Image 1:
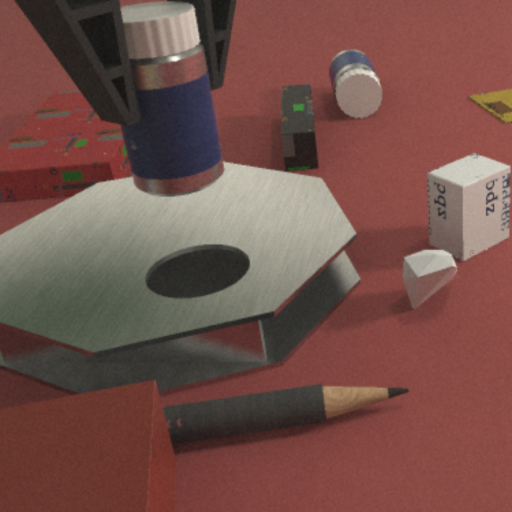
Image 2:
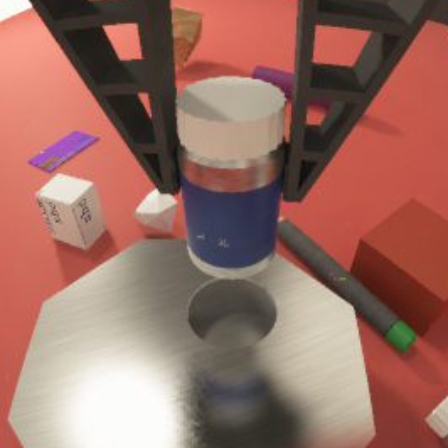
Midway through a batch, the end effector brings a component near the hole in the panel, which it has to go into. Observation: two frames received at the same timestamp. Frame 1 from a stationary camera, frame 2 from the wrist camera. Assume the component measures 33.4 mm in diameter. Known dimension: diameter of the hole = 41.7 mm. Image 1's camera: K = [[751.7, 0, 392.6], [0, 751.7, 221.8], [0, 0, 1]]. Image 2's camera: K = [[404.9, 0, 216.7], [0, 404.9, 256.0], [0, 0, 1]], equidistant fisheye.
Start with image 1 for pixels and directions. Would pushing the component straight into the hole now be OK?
Yes. It's lined up and straight, so slide it straight in.
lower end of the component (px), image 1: x=180, y=179
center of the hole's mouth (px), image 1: x=198, y=269
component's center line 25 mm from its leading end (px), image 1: x=167, y=117
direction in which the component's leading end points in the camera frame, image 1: [0.05, 0.88, 0.47]
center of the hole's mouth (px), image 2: x=232, y=309
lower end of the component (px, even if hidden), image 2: x=231, y=248
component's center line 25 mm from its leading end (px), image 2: x=231, y=198
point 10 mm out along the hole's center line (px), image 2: x=232, y=296
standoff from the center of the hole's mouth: 40.2 mm
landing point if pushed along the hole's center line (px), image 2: x=232, y=309
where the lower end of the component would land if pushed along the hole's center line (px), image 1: x=199, y=269
